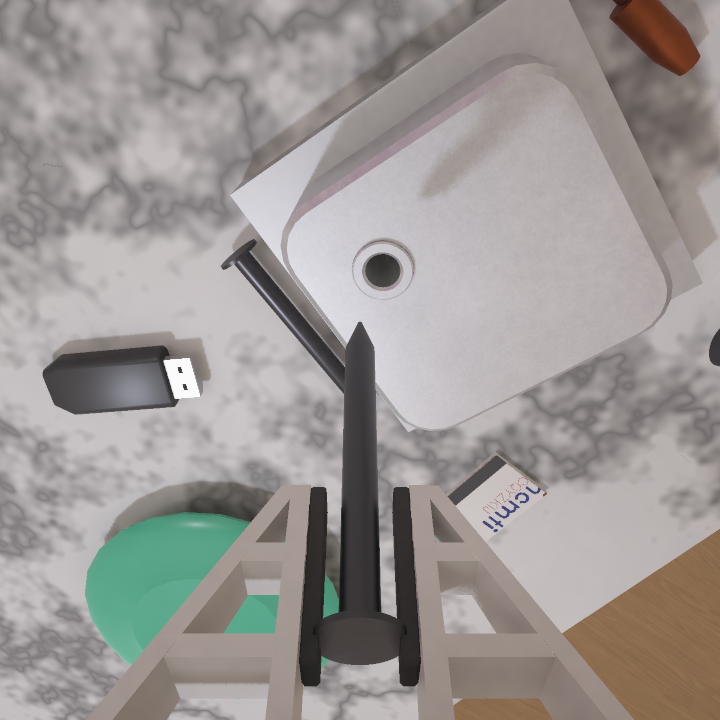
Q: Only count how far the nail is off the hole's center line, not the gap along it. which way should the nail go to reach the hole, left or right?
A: right

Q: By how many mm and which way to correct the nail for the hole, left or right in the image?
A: 3 mm right

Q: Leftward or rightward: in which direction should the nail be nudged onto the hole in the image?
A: Rightward

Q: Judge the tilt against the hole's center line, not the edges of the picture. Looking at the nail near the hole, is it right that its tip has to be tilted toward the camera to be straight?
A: No

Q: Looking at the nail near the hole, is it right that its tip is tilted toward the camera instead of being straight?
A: Yes

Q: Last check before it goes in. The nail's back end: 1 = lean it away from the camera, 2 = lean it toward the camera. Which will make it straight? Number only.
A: 2

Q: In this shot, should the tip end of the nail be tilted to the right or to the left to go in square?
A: It should be tilted to the right.

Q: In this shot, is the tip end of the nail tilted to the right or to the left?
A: It's tilted to the left.

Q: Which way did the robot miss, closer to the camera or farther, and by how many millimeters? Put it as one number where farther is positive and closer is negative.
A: +2 mm
